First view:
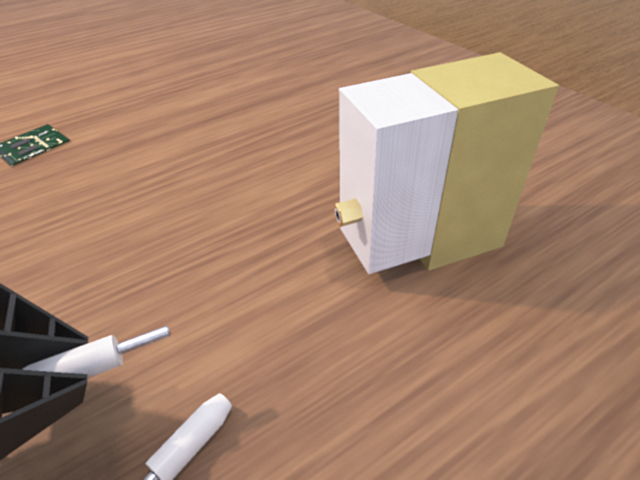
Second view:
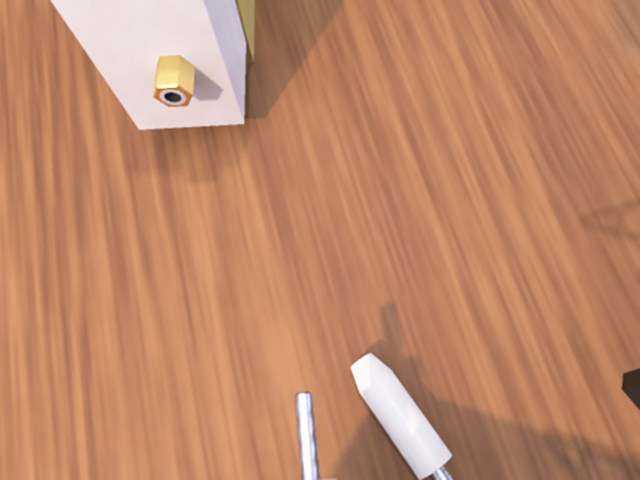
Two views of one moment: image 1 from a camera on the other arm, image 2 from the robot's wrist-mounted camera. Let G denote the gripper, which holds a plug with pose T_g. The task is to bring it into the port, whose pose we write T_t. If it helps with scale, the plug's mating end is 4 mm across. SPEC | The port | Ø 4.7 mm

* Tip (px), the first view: (169,330)
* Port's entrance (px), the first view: (337,215)
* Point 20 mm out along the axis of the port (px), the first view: (295,227)
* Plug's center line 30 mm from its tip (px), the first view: (80,363)
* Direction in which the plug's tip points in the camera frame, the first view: [0.91, -0.32, 0.27]
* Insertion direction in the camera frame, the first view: [0.94, -0.27, 0.23]
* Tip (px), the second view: (303,391)
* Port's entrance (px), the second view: (172,97)
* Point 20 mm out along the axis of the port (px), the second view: (167,162)
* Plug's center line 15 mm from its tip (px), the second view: (309,467)
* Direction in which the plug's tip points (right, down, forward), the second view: [-0.10, -0.93, 0.35]
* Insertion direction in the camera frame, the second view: [-0.03, -0.94, 0.35]
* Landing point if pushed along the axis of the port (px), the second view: (297,91)
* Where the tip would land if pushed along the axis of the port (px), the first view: (370,267)
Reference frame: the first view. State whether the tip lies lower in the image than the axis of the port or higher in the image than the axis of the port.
Lower
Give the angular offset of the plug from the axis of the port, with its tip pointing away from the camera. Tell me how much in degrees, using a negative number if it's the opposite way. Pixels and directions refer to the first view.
3
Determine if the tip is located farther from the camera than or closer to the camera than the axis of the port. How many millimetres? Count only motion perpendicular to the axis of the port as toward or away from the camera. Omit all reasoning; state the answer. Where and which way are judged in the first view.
Closer, 23 mm
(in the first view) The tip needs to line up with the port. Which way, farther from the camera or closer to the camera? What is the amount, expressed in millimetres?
Farther, 23 mm
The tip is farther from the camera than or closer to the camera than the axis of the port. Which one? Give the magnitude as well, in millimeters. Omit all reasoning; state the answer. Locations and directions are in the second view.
Closer, 7 mm
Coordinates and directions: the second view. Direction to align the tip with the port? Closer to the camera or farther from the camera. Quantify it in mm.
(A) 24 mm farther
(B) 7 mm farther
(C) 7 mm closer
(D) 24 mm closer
B
